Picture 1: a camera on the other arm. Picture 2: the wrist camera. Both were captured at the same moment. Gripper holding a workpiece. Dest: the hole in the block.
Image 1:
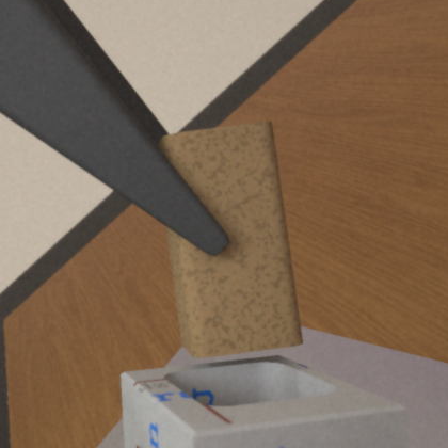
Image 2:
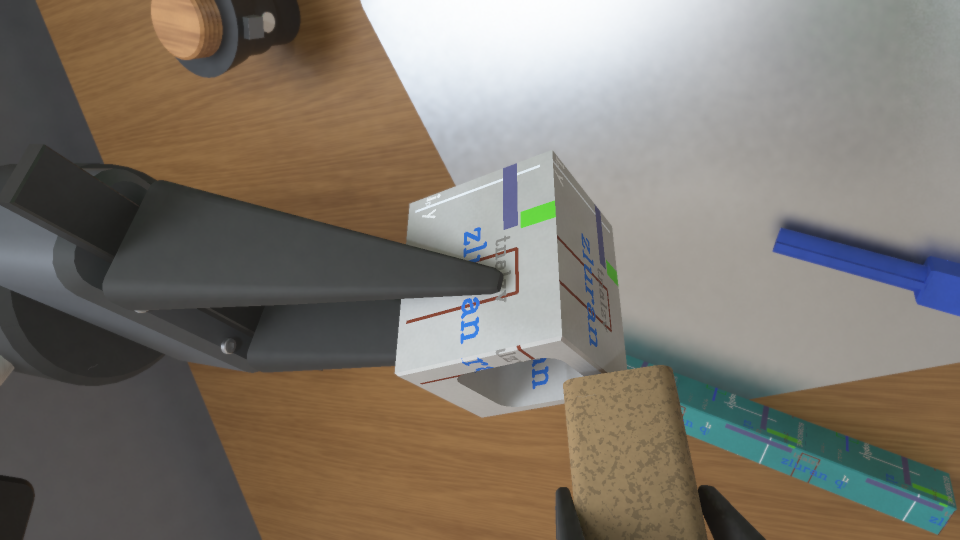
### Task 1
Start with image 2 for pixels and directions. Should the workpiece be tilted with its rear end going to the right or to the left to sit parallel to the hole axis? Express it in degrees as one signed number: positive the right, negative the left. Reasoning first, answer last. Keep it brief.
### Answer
Tip at (622, 393)
20 mm back along its center line: (637, 491)
If it were straight, that would be at (632, 493)
The difference has a component of 4.2 px to the right
At about 5.33 px/mm, that's 4.2 / 5.33 = 0.8 mm
Its rear end leans asin(0.8 / 20) = 2° that way, so its tip points to the left
Answer: -2

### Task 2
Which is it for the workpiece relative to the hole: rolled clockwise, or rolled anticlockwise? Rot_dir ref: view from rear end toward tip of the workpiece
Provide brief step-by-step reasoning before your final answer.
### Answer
Across its tip, its midline runs from (571, 400) to (676, 385)
Matched to the hole, that would run from (575, 404) to (673, 381)
So it's rolled about 13° clockwise
Answer: Clockwise

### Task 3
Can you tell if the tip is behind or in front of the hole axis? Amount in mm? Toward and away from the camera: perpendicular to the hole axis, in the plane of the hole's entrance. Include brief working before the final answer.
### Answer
Image 2: tip at (622, 393), hole at (528, 384)
Image 1: tip at (238, 343), hole at (245, 381)
Let g be the gap along the axis, d the offset away from image 2's camera, and s the offset to the right in image 2
s ≈ 19.7 mm
In image 2 it looks 2.0 mm out along the axis: 0.94 g + 0.34 d - 0.03 s = 2.0
In image 1 it looks -1.0 mm across the axis (right is positive): 1.0 d - 0.03 s = -1.0
Solving: g = 2.9 mm, d = -0.4 mm
Answer: In front, 0.4 mm

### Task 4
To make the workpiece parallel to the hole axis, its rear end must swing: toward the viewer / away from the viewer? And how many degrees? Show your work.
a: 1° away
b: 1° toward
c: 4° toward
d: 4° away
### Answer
If it were straight, the workpiece would be seen about 71° from end-on
It's seen about 67° from end-on
Its rear end leans 71 - 67 = 4° toward the viewer, so its tip points away from the viewer
Answer: d

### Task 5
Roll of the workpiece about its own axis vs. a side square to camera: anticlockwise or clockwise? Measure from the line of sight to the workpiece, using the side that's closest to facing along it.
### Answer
Anticlockwise

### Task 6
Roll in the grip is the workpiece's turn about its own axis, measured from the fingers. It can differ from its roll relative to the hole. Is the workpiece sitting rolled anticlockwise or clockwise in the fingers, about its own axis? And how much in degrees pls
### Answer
Anticlockwise, 19°
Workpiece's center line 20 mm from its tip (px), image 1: (225, 248)
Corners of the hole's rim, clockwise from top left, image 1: (157, 373), (275, 360), (348, 391), (207, 409)
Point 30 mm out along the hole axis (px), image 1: (237, 214)
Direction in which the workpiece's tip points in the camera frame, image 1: [0.13, 0.99, -0.03]
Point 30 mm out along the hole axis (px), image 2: (531, 534)
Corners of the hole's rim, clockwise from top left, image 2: (448, 377), (554, 354), (604, 392), (507, 409)
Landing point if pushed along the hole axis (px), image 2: (621, 380)
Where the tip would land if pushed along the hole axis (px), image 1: (239, 357)

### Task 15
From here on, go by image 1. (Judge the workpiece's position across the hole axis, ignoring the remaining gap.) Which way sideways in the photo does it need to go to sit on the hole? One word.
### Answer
right
